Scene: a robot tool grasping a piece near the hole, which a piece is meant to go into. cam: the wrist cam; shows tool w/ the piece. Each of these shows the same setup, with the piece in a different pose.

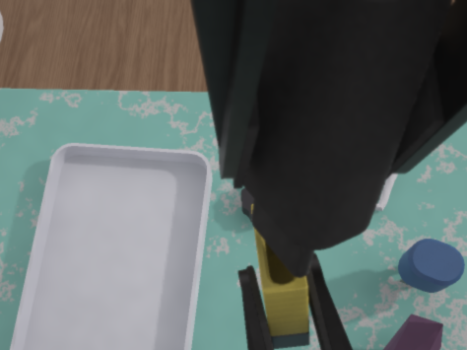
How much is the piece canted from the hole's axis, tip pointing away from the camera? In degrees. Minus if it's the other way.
-2.8

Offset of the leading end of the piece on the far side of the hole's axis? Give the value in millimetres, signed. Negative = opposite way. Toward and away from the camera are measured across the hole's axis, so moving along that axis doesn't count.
-3.7

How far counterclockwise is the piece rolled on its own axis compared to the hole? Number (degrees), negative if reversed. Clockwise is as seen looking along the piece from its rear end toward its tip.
26.3
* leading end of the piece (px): [278, 246]
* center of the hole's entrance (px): [277, 242]
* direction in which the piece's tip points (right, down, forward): [0.02, 0.65, 0.76]

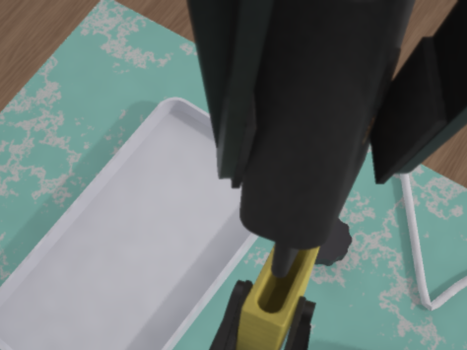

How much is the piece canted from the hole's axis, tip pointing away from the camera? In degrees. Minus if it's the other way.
-0.6

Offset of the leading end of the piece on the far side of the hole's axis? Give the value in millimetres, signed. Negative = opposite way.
6.6

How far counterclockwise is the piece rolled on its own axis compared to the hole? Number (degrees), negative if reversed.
-1.3
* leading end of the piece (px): [292, 246]
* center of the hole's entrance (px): [283, 273]
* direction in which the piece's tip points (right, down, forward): [0.02, 0.65, 0.76]

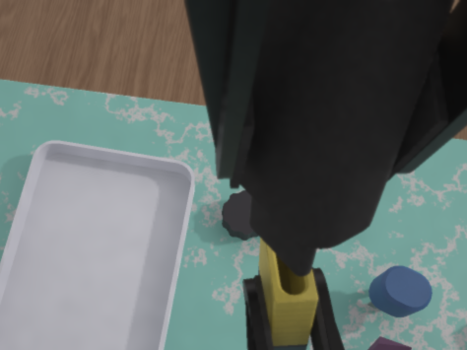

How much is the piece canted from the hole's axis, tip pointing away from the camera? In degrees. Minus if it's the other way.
-1.6

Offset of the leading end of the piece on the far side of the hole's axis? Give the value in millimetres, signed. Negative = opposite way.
-4.4

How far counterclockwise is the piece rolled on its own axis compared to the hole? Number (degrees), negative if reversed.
30.8
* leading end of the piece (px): [278, 246]
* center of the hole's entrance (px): [288, 254]
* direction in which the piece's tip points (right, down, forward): [0.02, 0.65, 0.76]

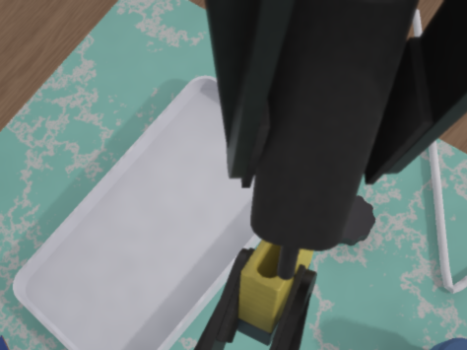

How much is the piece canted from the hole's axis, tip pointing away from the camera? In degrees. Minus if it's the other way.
-3.0

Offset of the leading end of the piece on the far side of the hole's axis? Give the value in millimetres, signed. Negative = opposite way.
-6.9

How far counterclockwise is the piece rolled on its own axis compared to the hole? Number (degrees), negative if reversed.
17.6
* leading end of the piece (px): [289, 246]
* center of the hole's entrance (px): [283, 241]
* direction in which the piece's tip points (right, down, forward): [0.02, 0.65, 0.76]

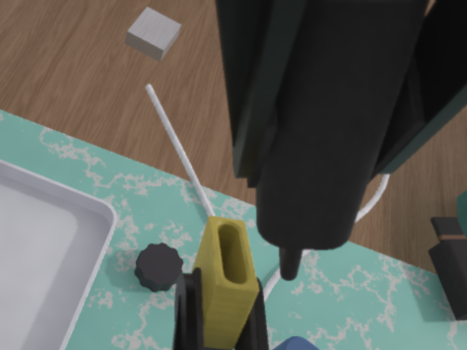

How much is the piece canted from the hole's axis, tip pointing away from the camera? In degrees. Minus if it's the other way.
15.5

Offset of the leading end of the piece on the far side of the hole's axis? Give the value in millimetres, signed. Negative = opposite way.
-2.0

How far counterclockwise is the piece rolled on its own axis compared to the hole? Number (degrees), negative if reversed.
-5.2
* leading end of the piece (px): [286, 246]
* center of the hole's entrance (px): [232, 249]
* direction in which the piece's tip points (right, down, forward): [0.02, 0.65, 0.76]
